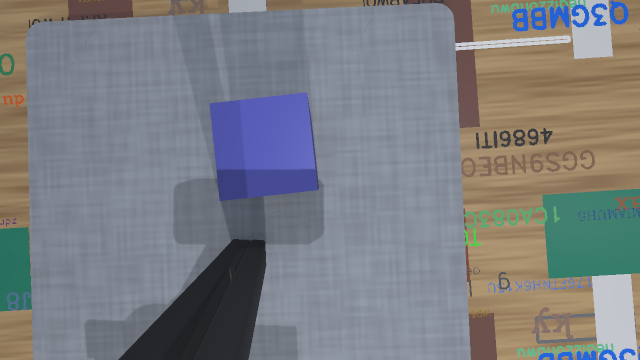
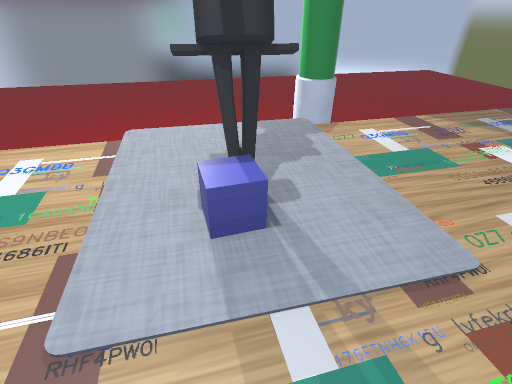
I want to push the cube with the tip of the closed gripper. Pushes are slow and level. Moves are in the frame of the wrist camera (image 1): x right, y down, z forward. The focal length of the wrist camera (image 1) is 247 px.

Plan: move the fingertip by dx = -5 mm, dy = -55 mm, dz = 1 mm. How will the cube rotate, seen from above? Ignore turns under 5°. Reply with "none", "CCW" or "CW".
CW

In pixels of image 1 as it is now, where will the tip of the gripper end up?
(241, 160)

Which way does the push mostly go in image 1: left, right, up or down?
up
